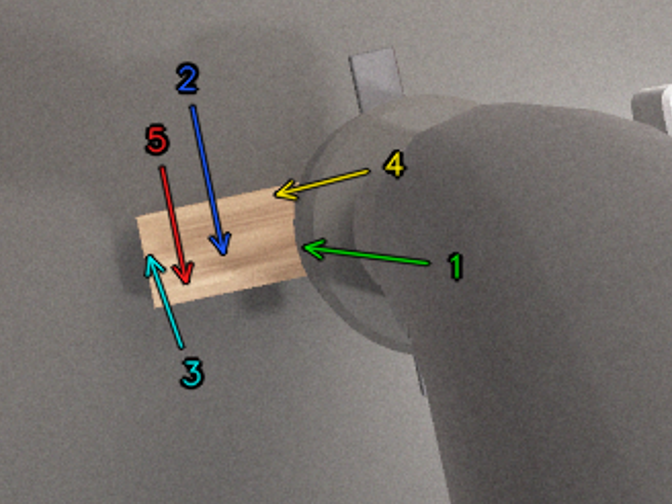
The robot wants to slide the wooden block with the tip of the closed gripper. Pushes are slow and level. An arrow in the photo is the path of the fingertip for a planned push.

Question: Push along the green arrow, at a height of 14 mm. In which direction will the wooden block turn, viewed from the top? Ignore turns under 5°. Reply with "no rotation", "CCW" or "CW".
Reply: no rotation
